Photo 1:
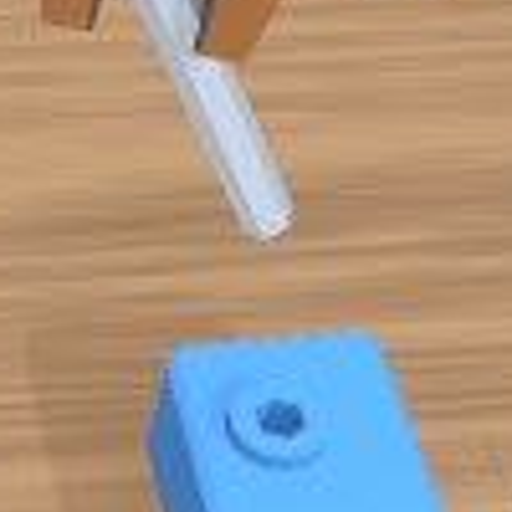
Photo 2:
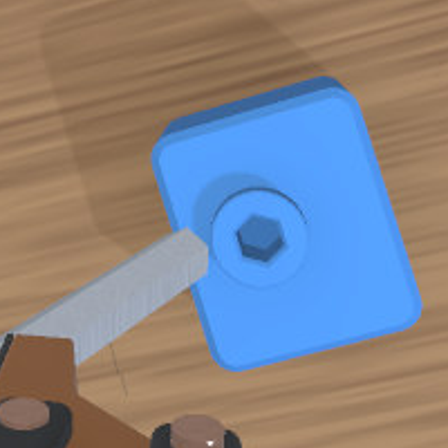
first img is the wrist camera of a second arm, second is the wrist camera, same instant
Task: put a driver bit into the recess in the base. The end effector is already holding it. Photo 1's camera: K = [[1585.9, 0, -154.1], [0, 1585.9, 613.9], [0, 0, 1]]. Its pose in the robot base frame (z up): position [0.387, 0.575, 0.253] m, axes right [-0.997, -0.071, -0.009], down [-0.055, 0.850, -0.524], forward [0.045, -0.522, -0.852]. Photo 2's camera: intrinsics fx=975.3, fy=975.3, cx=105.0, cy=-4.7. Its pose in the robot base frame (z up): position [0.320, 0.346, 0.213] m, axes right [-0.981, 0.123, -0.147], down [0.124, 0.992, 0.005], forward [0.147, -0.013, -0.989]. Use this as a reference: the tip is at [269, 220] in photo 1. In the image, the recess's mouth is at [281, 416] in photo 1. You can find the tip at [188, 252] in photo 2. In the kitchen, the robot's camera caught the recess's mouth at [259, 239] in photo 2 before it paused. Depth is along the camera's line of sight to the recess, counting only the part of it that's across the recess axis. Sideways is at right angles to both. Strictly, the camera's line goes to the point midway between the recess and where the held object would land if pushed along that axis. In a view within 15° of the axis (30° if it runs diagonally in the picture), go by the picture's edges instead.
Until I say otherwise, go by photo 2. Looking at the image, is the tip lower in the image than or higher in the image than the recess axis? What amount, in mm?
7.4 mm higher

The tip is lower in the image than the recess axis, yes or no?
no

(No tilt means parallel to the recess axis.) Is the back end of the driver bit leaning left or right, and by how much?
Left, 27.4°

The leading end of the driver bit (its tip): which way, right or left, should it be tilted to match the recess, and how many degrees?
Left, 27.4°

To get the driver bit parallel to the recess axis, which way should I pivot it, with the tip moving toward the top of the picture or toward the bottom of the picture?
down

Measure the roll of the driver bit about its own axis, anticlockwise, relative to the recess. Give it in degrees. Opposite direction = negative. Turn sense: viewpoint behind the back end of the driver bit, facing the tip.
-20.8

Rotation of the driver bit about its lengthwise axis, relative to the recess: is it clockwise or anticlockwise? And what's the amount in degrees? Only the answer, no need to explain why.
20.8° clockwise
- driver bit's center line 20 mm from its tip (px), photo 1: [231, 138]
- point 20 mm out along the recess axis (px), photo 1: [307, 340]
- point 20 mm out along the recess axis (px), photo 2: [260, 270]
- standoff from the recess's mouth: 38.2 mm
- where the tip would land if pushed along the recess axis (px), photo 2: [201, 198]
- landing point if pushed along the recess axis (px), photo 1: [223, 375]
